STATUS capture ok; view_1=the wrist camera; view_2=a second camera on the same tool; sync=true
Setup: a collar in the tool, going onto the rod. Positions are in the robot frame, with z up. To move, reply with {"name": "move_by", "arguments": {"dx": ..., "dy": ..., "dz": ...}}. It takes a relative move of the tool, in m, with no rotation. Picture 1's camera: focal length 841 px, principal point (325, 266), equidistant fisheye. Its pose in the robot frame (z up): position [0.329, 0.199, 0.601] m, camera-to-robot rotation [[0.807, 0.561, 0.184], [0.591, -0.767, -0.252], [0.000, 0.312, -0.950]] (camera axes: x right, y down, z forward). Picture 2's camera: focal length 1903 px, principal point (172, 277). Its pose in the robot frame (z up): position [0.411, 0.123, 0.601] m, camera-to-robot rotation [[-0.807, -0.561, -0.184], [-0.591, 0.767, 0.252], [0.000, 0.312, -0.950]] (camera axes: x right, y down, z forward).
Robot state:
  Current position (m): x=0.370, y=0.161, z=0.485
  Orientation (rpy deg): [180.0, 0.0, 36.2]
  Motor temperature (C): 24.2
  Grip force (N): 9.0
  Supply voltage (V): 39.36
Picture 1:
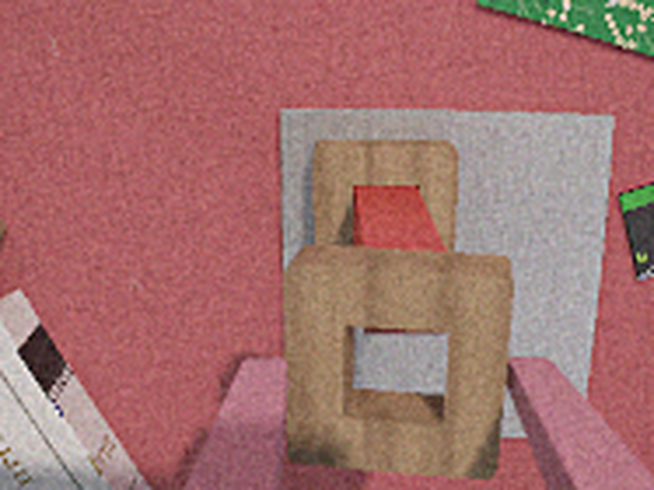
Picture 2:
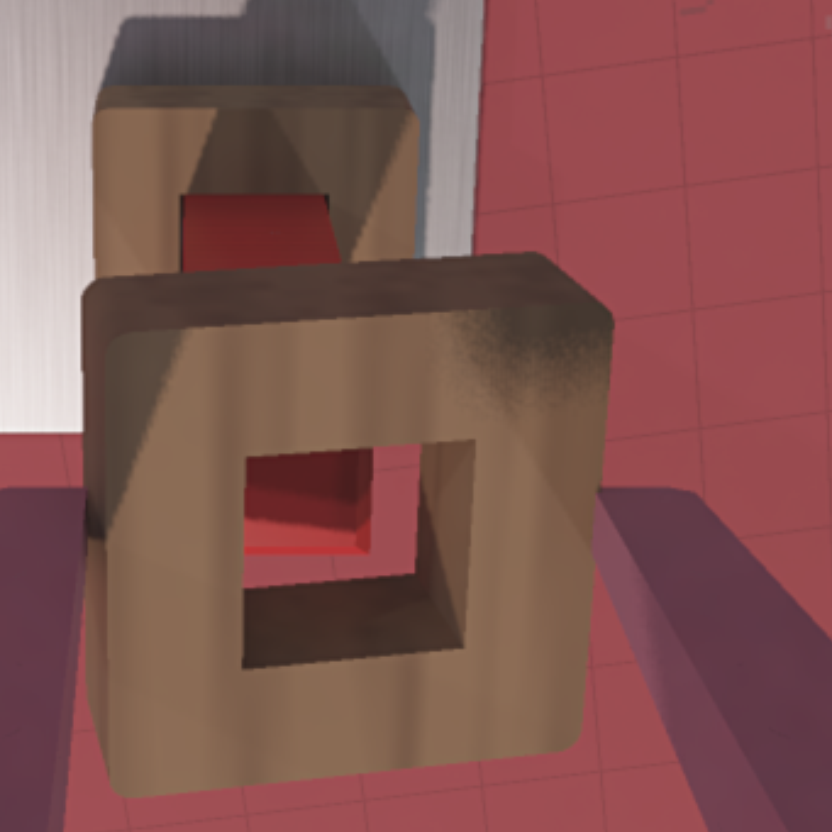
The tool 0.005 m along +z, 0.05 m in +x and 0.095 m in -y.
{"name": "move_by", "arguments": {"dx": 0.050, "dy": -0.095, "dz": 0.005}}
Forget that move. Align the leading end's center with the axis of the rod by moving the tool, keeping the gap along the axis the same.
{"name": "move_by", "arguments": {"dx": -0.001, "dy": 0.005, "dz": 0.000}}
